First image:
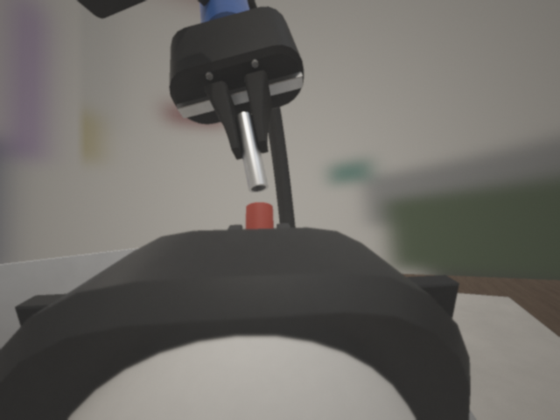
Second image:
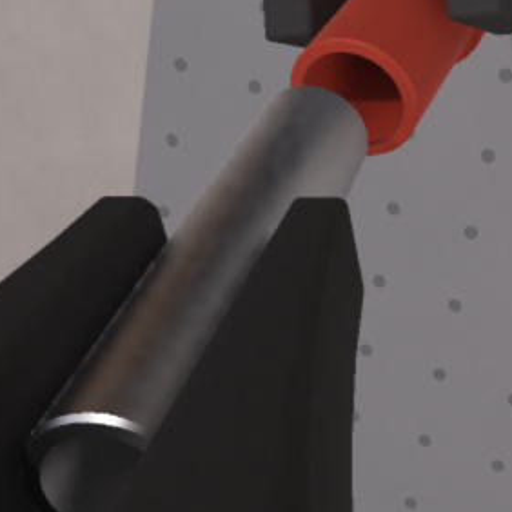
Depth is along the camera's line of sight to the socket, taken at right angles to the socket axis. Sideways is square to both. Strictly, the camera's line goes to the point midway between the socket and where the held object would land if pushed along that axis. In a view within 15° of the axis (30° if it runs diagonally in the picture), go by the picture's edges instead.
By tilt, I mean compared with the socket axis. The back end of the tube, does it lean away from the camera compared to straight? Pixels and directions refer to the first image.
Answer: No
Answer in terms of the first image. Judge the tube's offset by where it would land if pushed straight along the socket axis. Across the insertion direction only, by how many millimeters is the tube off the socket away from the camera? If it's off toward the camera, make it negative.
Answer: -2.0 mm
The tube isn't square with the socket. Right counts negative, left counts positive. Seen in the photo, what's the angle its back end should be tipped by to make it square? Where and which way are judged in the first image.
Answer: -10°
